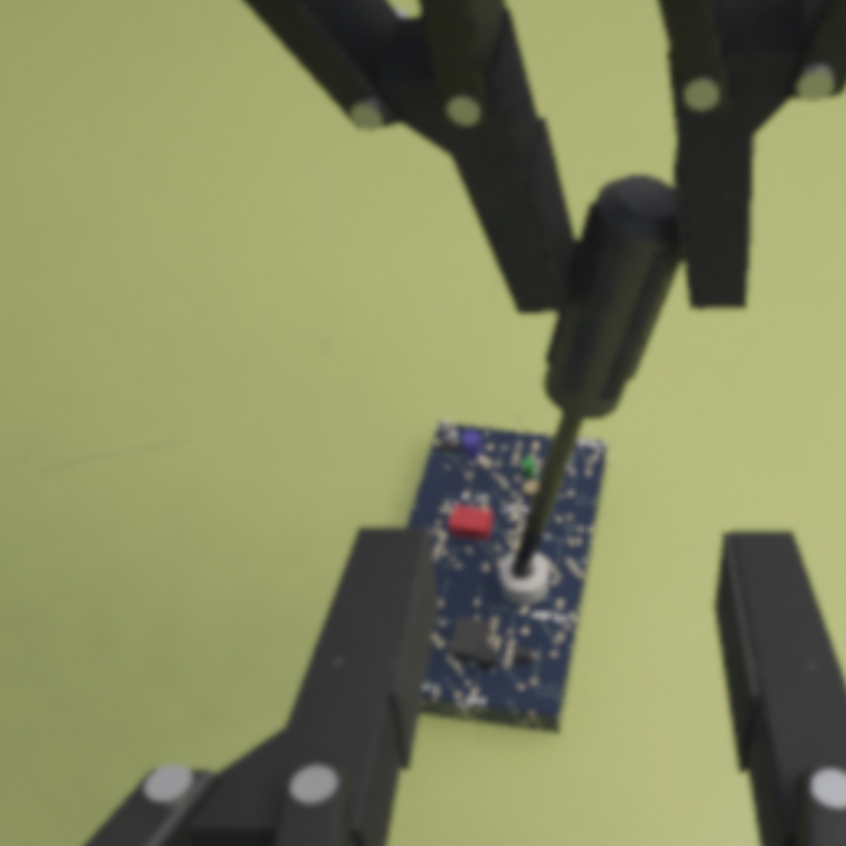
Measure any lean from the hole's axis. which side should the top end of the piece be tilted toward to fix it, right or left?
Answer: left

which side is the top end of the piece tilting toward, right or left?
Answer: right

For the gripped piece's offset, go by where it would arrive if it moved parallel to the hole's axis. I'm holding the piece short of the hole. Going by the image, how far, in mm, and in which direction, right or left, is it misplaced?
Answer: 1.5 mm, left

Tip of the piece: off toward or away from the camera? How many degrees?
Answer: Away, 2°

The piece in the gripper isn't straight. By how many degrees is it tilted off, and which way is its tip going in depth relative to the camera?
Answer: 2°, tip away from the camera

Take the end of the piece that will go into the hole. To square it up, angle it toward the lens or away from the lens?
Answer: Toward the lens
